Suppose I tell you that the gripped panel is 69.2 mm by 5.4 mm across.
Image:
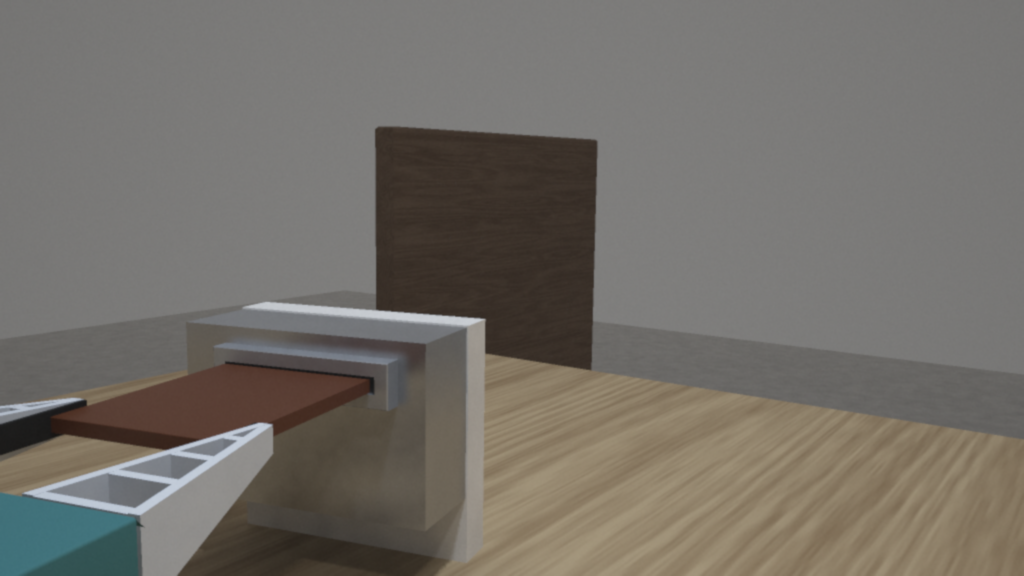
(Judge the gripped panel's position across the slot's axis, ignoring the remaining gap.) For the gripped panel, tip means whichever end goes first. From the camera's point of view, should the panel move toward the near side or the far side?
Toward the near side.
